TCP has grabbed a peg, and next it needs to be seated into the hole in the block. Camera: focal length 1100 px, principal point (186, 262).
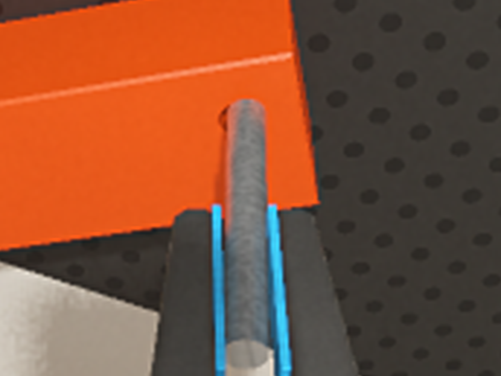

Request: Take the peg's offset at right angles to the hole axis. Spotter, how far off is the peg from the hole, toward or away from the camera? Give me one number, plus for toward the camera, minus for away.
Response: +4.3 mm
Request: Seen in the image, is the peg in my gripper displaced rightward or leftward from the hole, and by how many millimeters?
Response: Rightward, 1.4 mm
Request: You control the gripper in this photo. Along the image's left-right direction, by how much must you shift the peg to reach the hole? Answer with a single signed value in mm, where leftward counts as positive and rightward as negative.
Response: +1.4 mm
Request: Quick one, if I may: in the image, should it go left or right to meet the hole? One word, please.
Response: left
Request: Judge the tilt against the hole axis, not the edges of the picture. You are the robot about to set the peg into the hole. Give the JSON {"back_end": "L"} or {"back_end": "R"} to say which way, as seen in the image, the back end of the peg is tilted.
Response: {"back_end": "L"}
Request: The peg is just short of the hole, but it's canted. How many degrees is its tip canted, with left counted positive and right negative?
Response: -1.7°
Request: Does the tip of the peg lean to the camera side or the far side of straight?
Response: It leans to the camera side, by 2.1°.
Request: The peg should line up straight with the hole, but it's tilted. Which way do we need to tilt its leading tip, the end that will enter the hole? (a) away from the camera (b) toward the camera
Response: a
